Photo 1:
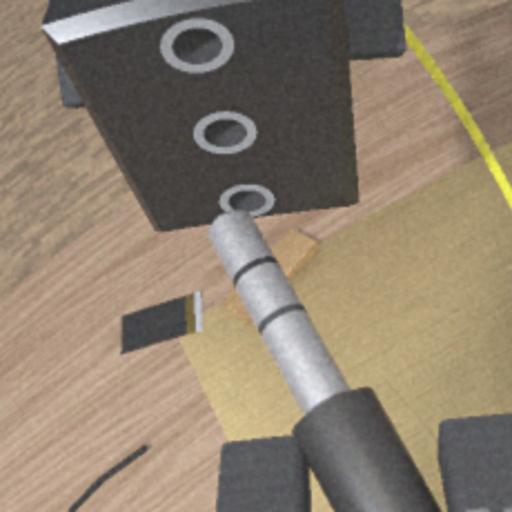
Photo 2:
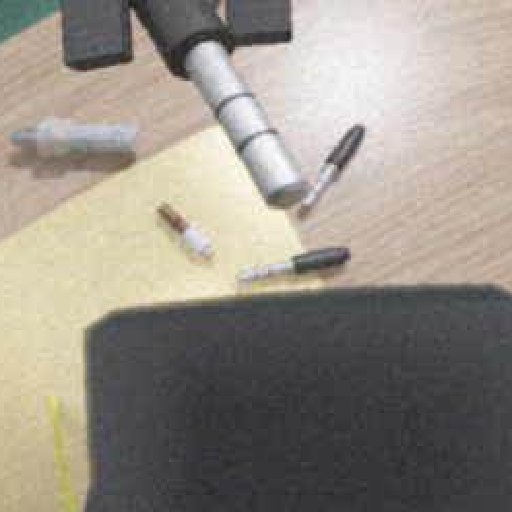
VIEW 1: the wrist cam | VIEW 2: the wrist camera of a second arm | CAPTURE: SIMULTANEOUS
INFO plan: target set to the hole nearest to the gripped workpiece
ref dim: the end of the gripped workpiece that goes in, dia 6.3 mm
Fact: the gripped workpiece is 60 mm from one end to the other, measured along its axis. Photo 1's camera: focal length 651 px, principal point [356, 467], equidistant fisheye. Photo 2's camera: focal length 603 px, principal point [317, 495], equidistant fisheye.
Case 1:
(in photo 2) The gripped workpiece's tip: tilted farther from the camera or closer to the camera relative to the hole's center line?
closer
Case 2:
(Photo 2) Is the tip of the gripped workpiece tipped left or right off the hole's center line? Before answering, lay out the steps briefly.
Tip at [290, 200]
30 mm back along its center line: [202, 54]
If it were straight, that would be at [280, 26]
The difference has a component of 80.5 px left
At about 6.88 px/mm, that's 80.5 / 6.88 = 11.7 mm
Its back end leans asin(11.7 / 30) = 23° that way, so its tip points right
=> right
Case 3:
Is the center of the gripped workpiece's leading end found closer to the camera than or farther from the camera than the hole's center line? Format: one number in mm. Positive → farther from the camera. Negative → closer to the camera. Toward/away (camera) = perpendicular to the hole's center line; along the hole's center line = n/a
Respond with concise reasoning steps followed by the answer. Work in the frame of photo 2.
Photo 2: tip at [290, 200], hole at [307, 339]
Photo 1: tip at [227, 221], hole at [225, 133]
Let g be the gap along the axis, d the offset away from photo 2's camera, and s the offset to the right in photo 2
s ≈ -0.9 mm
In photo 2 it looks 18.5 mm out along the axis: 0.98 g - 0.19 d = 18.5
In photo 1 it looks 11.9 mm out along the axis: 0.73 g + 0.67 d + 0.16 s = 11.9
Solving: g = 18.5 mm, d = -2.1 mm
=> -2.1
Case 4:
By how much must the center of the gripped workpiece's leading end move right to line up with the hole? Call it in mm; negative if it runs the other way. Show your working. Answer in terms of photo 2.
Tip at [290, 200], hole at [307, 339]
Gap along the axis ≈ 18.5 mm
Pushed straight in, it lands at [299, 337]
Its miss has a component of 7.4 px left
Scale that way ≈ 8.07 px/mm
Offset = 7.4 / 8.07 = 0.9 mm
=> +0.9
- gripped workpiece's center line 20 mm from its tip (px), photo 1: [294, 342]
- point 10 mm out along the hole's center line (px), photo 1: [224, 183]
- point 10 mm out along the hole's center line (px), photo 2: [302, 265]
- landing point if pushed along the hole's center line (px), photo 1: [228, 123]
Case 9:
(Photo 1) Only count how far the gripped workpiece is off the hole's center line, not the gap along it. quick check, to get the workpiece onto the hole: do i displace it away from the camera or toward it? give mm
away from the camera, 2.2 mm
